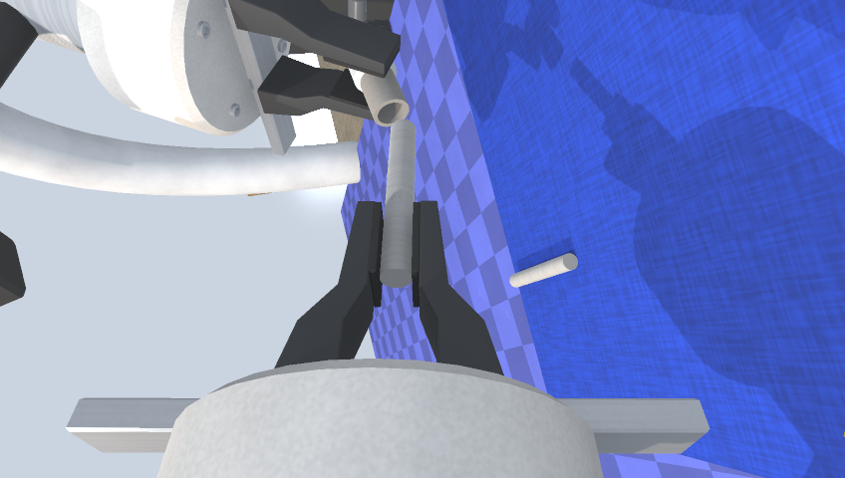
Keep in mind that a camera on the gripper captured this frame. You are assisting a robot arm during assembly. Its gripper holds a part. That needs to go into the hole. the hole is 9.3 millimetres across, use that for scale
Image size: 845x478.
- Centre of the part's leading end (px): (403, 129)
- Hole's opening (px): (391, 113)
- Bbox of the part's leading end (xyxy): [390, 119, 415, 139]
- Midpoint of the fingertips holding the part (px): (398, 221)
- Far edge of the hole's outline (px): (395, 122)
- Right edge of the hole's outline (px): (404, 107)
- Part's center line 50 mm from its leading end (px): (397, 260)
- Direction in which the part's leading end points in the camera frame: [0.00, -0.76, 0.65]
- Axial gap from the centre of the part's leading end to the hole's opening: 12 mm
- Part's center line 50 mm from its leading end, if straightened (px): (465, 272)
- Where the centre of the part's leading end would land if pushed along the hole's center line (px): (391, 101)

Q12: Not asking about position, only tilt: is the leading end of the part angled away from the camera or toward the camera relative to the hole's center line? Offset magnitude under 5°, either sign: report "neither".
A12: Away

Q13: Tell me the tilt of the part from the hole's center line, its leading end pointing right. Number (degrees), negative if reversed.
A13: 16

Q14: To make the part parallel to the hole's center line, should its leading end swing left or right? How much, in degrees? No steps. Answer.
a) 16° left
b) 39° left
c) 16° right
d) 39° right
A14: a

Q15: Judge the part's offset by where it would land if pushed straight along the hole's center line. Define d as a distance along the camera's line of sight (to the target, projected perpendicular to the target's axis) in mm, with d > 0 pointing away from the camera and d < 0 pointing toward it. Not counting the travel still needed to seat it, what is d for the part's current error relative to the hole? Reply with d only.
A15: -5

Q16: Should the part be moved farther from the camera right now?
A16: Yes
